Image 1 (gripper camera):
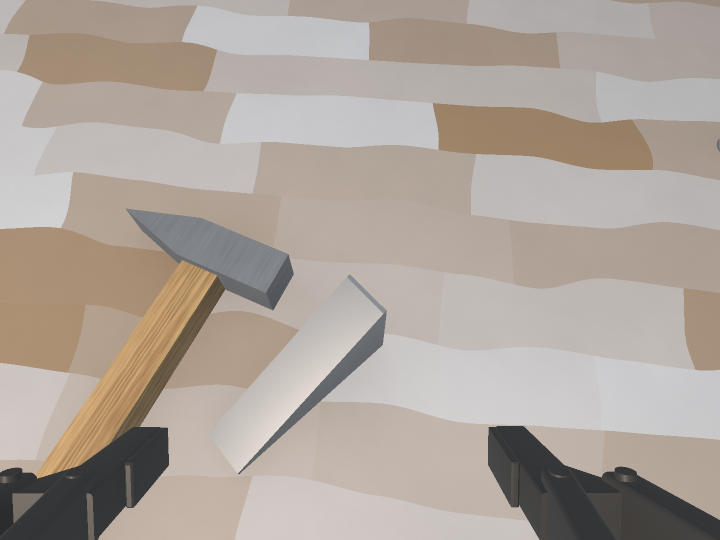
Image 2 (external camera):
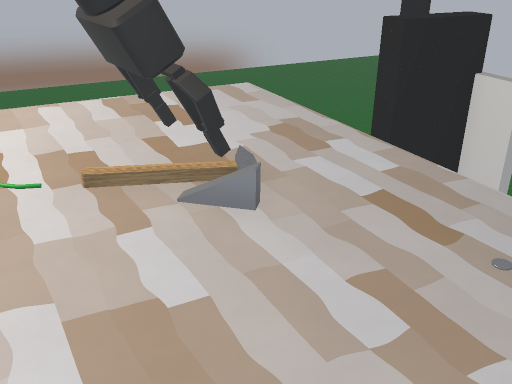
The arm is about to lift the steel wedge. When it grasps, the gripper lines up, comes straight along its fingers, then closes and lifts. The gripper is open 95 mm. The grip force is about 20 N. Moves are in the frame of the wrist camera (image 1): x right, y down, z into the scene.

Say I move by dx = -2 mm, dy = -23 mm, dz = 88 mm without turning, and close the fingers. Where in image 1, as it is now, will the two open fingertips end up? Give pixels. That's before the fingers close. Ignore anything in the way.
(232, 332) and (436, 331)

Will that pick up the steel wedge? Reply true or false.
true
